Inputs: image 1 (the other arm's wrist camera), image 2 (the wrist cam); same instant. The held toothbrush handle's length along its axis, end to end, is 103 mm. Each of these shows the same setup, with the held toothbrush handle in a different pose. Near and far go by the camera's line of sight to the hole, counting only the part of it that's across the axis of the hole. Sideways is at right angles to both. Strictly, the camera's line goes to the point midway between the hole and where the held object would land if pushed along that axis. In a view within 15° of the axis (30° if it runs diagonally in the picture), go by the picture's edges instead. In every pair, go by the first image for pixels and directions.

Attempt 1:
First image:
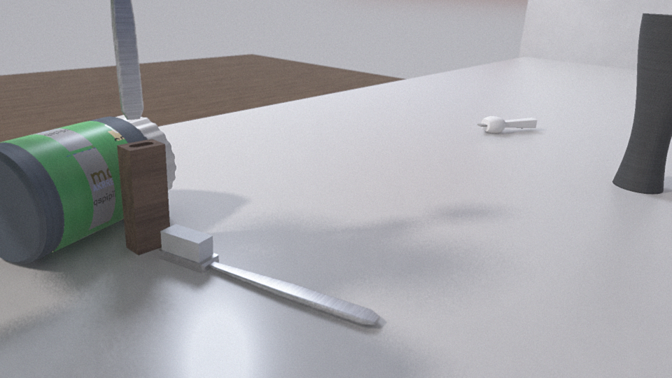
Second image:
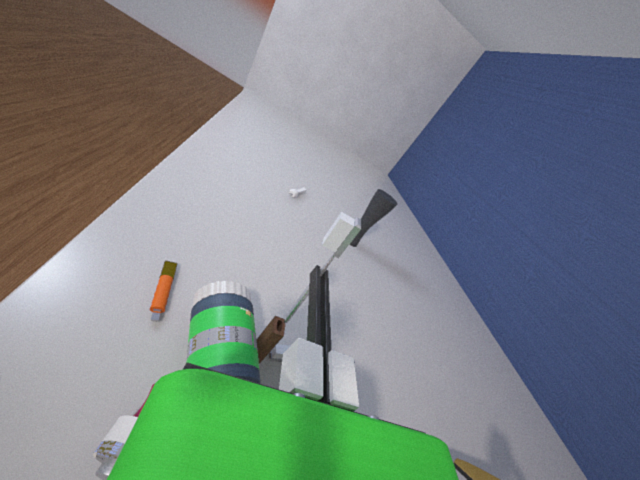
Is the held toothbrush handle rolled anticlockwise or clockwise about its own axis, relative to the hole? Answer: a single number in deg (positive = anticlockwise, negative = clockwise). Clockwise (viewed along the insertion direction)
-9
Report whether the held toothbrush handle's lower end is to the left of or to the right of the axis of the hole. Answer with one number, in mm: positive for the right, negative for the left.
-2.3
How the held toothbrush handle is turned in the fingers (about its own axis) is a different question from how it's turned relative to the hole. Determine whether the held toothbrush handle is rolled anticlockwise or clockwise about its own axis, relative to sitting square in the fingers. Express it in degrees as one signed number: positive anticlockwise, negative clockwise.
-9
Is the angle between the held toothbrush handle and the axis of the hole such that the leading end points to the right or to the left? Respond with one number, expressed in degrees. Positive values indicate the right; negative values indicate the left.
1
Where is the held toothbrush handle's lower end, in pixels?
[133, 119]

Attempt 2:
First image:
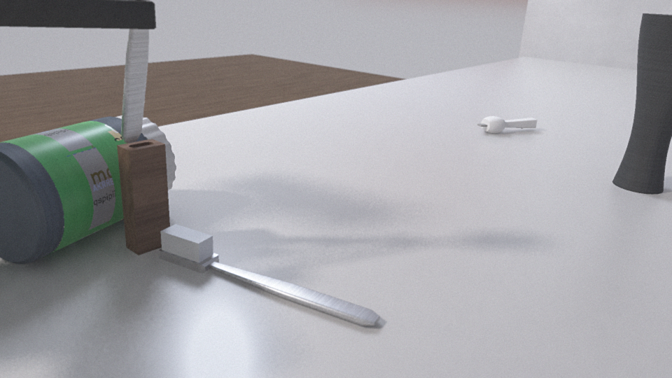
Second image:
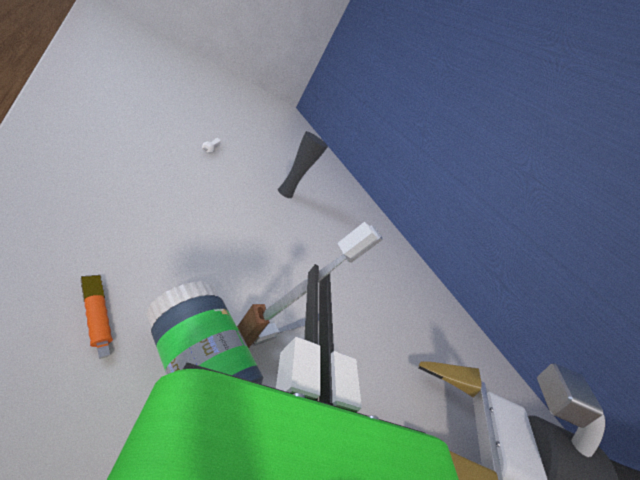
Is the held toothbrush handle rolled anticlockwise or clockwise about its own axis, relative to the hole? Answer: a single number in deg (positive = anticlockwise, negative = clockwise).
3
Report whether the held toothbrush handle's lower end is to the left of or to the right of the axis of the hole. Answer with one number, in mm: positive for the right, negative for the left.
-4.1
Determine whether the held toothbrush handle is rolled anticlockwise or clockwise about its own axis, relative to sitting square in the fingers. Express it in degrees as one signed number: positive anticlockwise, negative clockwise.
29
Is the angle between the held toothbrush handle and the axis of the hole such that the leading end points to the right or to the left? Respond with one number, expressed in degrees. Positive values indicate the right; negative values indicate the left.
-7
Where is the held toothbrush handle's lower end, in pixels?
[130, 141]

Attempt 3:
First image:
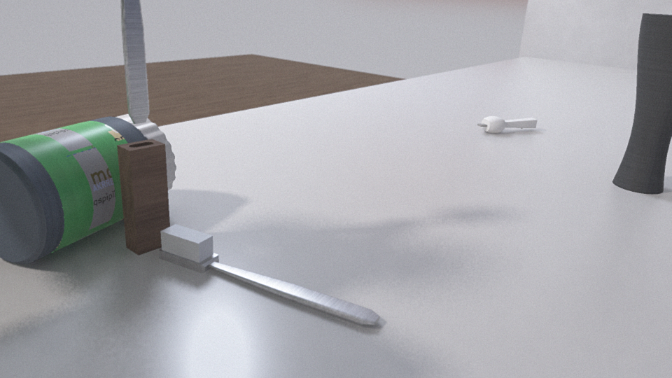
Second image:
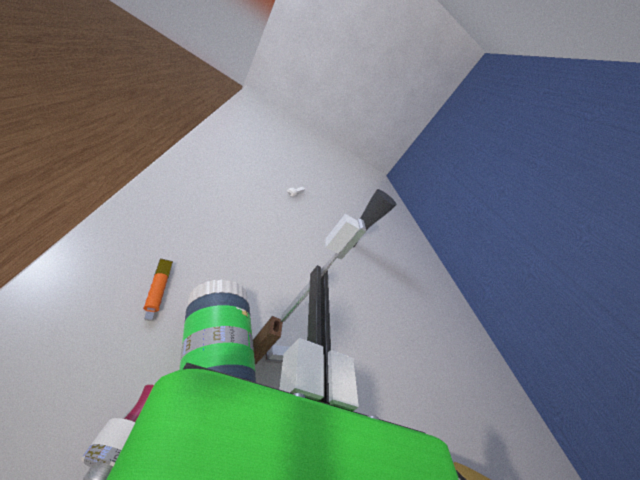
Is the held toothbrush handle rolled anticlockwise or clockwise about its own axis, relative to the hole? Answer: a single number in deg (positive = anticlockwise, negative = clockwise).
0
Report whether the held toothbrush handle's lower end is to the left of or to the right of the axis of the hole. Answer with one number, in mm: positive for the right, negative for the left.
0.0
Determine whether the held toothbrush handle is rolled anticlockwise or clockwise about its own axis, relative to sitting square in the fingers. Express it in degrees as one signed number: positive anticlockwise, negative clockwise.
0
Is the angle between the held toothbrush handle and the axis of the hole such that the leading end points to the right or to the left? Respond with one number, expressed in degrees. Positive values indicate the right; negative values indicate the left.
0
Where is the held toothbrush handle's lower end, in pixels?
[139, 122]
